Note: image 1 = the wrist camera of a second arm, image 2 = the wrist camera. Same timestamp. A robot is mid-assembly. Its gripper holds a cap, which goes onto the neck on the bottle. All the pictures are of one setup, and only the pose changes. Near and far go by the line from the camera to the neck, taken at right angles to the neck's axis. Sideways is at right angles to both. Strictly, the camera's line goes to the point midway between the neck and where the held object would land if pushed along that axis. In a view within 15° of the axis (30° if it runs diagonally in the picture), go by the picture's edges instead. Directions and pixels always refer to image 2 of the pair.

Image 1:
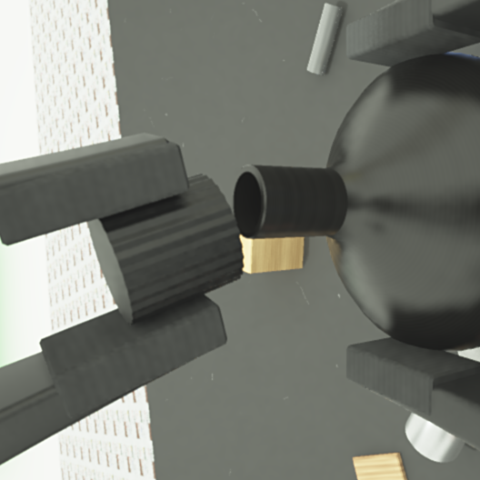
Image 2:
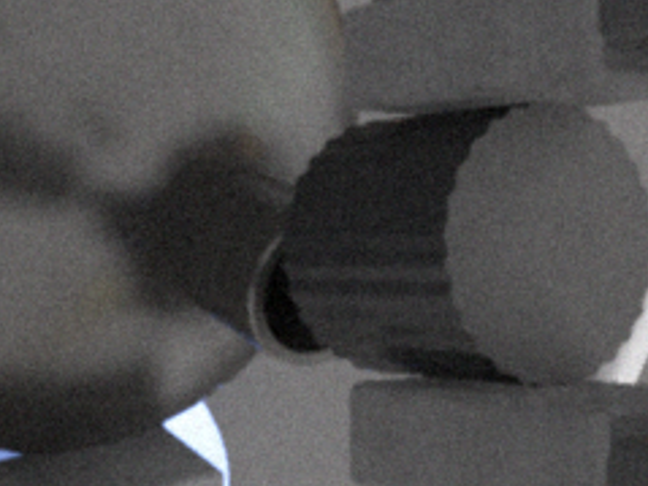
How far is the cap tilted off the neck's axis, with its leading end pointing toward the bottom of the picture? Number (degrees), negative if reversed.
16

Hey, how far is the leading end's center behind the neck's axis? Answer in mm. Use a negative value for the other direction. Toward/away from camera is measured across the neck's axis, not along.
0.4

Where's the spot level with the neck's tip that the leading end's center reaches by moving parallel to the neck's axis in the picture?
[357, 230]

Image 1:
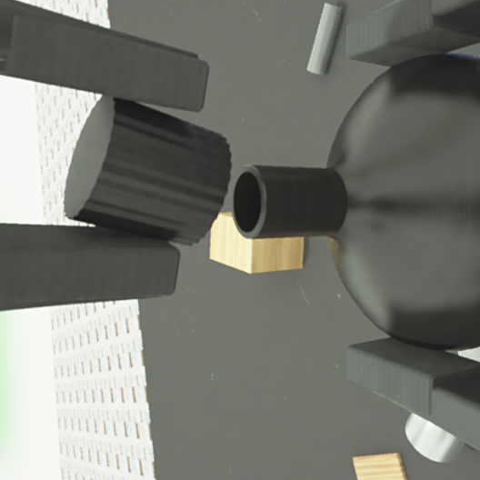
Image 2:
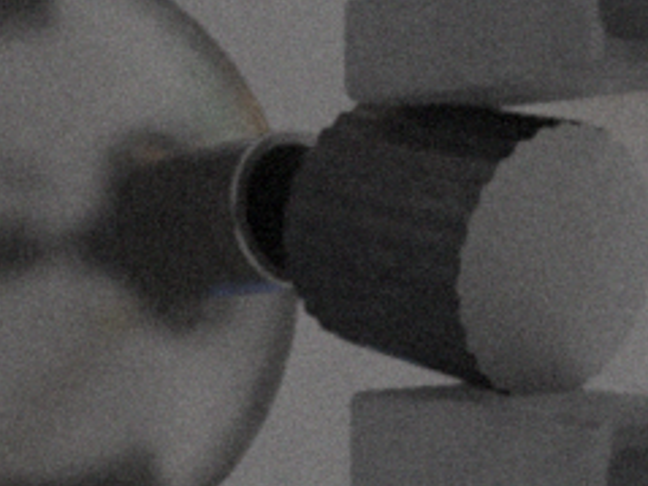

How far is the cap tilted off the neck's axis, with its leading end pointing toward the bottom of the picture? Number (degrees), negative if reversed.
-15

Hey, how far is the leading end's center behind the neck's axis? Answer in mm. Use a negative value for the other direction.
2.0

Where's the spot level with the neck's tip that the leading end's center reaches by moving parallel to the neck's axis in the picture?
[322, 229]
